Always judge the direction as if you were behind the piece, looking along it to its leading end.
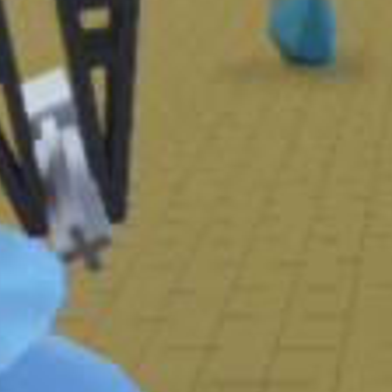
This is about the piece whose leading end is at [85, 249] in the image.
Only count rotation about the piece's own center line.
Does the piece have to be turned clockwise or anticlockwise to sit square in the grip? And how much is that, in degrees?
anticlockwise, 14.5°

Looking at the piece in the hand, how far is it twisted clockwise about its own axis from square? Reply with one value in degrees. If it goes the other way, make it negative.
14.5

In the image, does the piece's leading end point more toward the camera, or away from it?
toward
